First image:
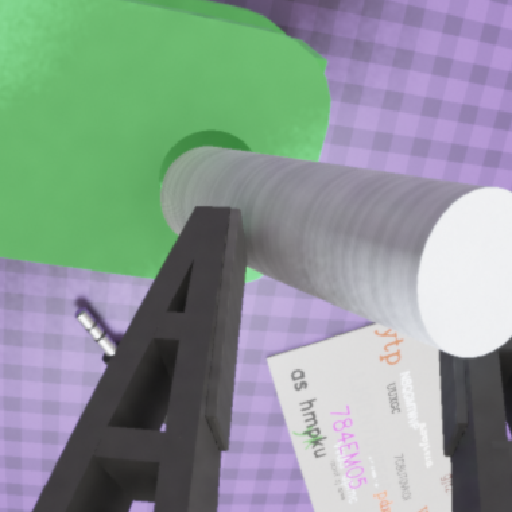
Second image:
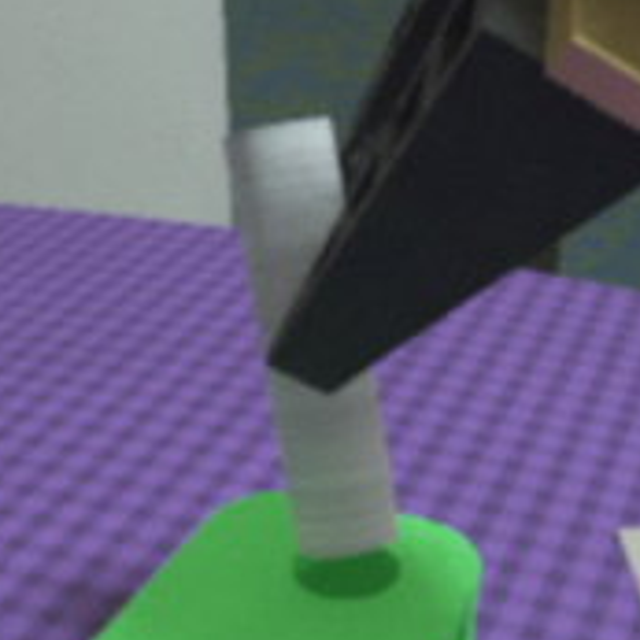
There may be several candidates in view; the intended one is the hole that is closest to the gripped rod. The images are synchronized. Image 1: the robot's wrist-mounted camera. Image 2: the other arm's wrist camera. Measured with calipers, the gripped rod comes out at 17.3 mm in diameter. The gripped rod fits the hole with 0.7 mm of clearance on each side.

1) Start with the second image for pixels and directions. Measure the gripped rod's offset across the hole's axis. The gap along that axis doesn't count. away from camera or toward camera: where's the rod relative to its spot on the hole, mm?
toward camera, 1.4 mm

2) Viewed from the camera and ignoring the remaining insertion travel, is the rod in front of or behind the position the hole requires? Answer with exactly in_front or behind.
in_front

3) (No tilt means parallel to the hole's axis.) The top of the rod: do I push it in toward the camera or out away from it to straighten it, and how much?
In toward the camera, 20 degrees

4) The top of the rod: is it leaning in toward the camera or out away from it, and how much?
Out away from the camera, 20 degrees

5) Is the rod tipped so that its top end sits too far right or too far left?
left
